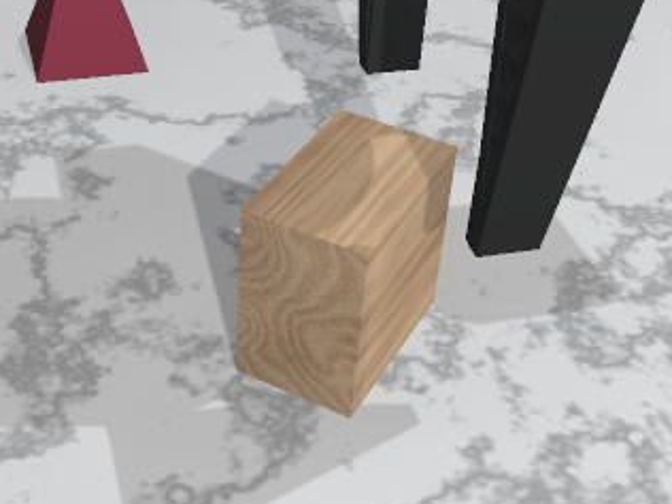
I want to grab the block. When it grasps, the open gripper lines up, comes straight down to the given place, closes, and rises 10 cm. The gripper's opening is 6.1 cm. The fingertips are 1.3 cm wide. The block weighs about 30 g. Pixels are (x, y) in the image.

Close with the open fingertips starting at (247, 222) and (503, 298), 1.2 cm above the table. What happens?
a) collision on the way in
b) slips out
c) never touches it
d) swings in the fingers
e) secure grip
e
